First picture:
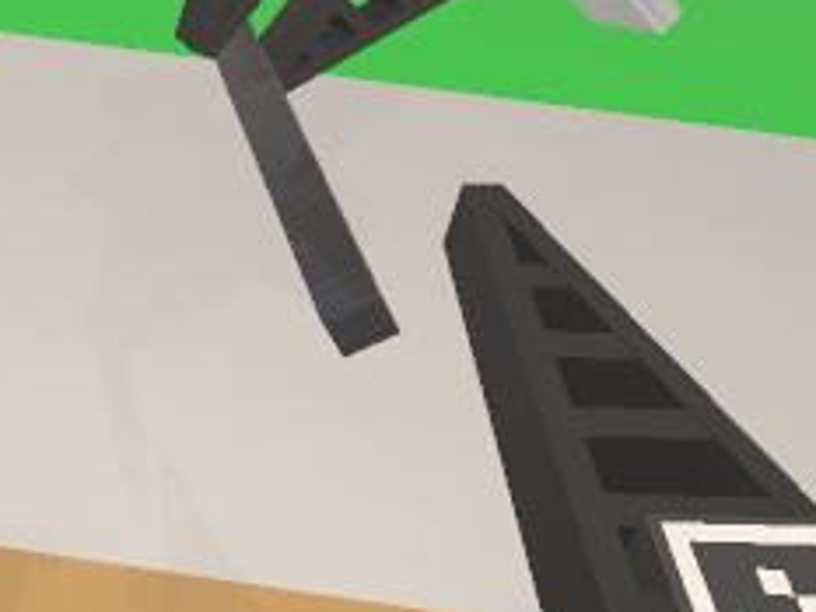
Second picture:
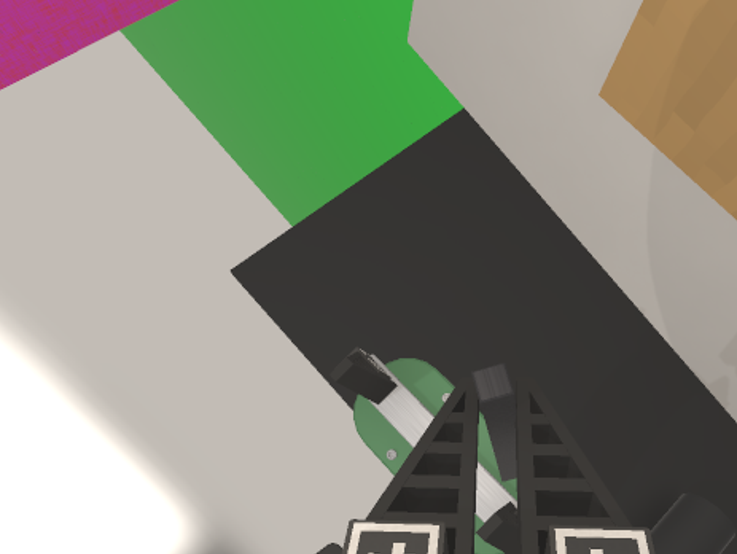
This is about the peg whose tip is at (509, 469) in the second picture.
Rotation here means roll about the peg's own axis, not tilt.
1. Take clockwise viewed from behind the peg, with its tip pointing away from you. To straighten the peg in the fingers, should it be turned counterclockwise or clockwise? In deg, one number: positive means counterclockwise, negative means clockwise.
-16
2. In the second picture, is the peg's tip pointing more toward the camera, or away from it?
away
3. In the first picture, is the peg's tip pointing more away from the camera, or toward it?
toward
